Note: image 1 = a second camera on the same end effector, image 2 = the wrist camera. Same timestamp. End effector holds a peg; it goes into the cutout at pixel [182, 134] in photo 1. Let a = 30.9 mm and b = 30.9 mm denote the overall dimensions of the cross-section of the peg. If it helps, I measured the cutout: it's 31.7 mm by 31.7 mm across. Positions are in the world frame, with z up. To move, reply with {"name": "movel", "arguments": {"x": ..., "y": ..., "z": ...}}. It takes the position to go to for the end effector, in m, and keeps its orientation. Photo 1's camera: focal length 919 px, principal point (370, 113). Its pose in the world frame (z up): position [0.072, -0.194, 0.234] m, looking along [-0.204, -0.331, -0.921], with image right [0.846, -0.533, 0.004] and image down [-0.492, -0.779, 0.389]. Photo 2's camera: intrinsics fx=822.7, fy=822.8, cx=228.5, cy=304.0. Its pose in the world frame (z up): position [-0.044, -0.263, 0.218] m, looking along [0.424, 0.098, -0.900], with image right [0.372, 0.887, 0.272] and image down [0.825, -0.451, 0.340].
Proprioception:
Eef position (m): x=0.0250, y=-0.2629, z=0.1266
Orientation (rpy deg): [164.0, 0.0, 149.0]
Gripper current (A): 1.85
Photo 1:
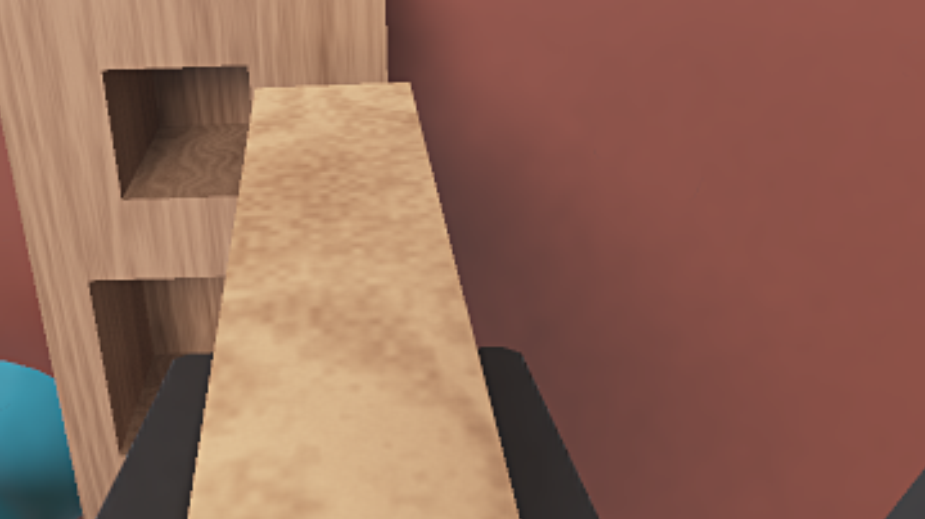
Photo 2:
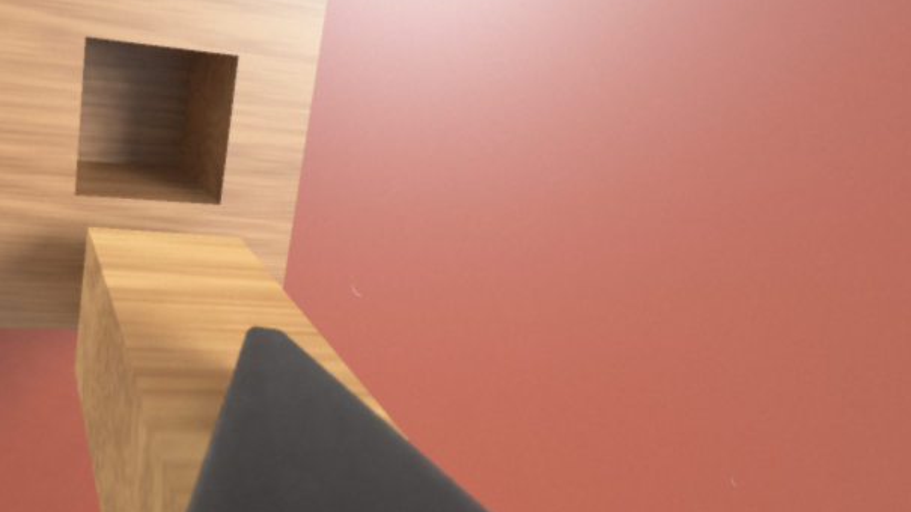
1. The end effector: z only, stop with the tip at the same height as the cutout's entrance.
{"name": "movel", "arguments": {"x": 0.0250, "y": -0.2629, "z": 0.1137}}

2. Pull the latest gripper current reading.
1.85 A
